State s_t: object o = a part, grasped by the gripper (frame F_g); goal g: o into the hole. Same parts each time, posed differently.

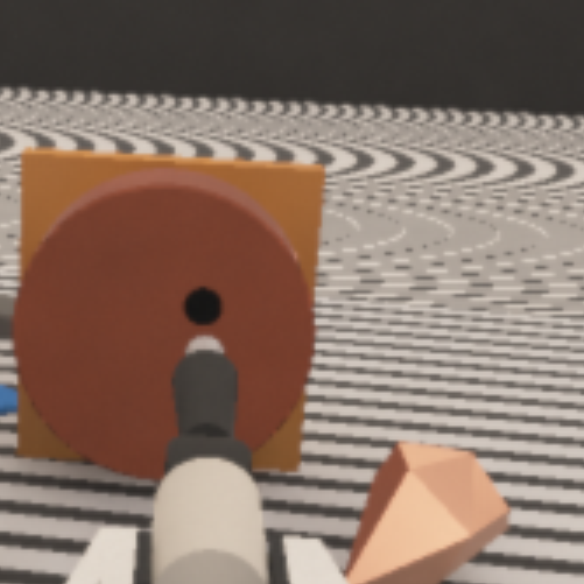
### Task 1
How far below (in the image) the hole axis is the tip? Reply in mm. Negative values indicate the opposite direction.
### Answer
0.0
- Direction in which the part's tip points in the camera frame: [0.01, -0.33, 0.94]

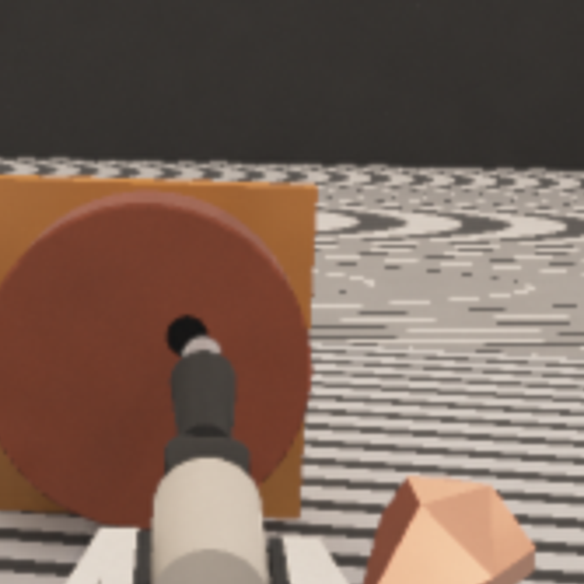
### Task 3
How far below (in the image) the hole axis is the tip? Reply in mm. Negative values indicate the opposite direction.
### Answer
1.1
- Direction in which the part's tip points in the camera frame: [0.00, -0.33, 0.94]

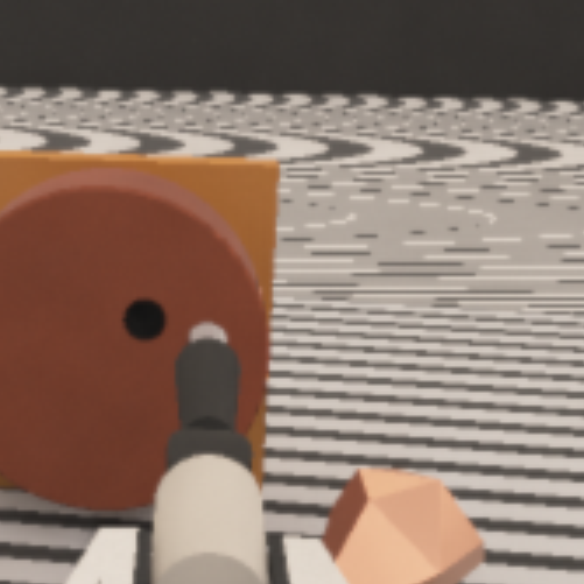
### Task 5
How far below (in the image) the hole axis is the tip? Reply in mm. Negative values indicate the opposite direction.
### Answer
1.0
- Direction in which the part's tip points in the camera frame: [0.01, -0.36, 0.93]

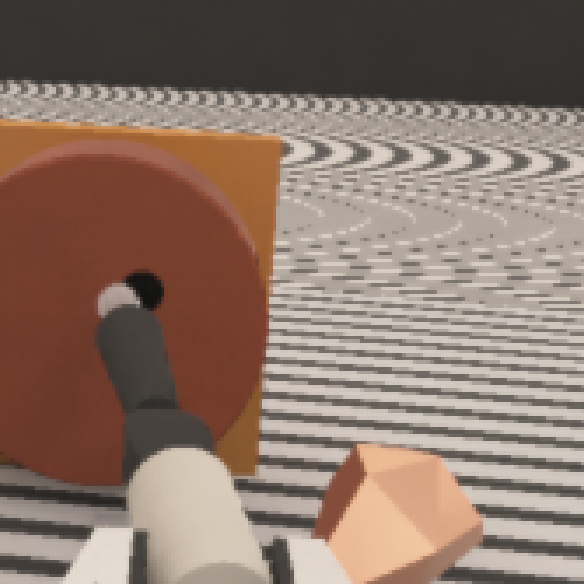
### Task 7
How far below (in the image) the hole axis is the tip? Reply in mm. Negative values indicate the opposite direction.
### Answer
-0.5
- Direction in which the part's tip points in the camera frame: [-0.14, -0.42, 0.89]

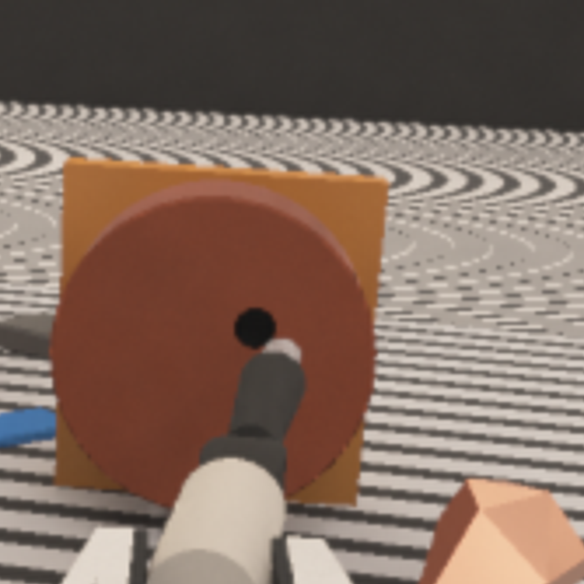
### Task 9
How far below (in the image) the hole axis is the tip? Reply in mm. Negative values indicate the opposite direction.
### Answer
0.9
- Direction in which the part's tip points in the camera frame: [0.14, -0.33, 0.93]

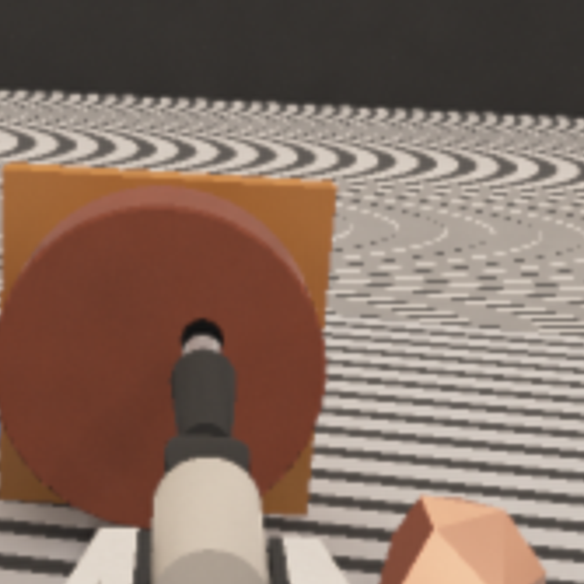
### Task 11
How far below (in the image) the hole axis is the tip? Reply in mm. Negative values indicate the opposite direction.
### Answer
0.0
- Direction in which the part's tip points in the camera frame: [0.00, -0.33, 0.94]

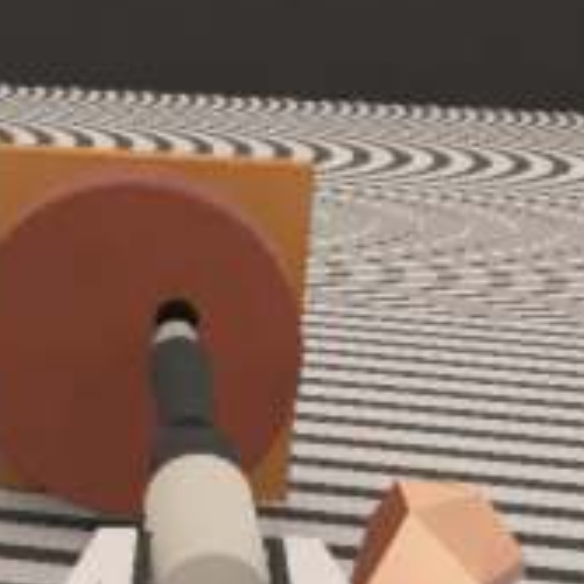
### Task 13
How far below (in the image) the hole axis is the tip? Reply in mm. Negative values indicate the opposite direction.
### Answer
1.8
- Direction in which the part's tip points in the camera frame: [-0.04, -0.36, 0.93]

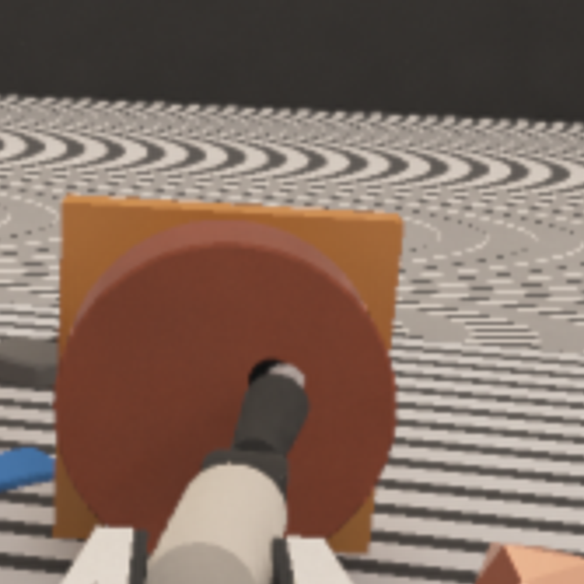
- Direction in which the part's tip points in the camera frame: [0.15, -0.28, 0.95]
